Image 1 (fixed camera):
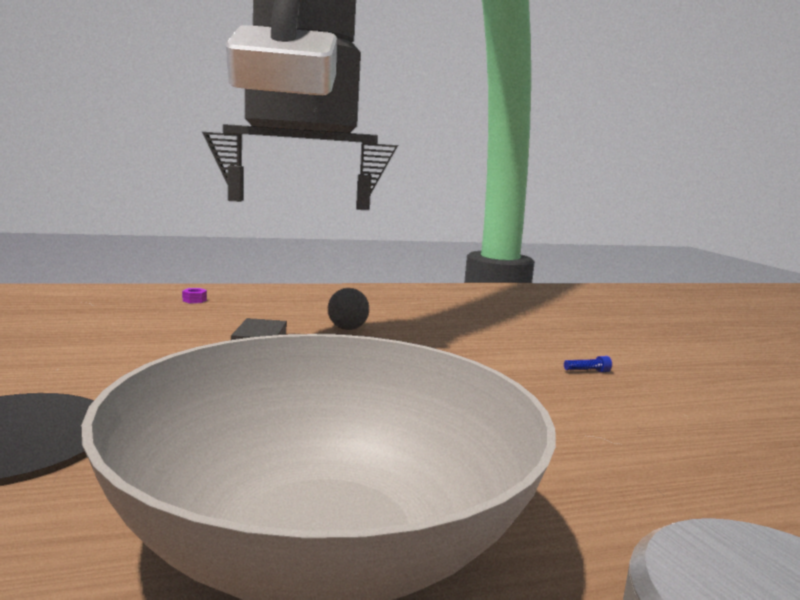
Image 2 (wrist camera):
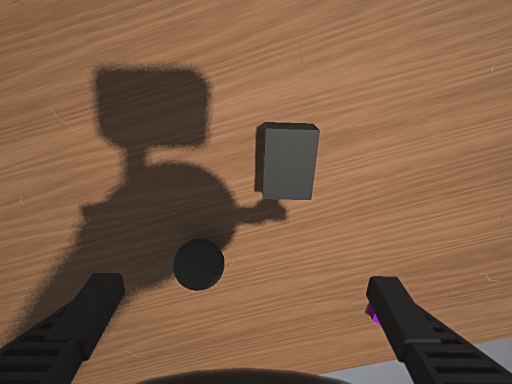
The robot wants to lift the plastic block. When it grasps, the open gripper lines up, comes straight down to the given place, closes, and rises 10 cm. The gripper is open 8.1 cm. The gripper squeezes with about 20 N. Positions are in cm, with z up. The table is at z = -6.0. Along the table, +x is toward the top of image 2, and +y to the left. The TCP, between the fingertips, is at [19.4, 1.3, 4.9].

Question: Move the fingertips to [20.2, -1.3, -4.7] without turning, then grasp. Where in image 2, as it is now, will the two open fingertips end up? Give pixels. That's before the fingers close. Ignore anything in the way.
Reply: [225, 163] and [354, 166]

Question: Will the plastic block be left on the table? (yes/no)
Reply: no
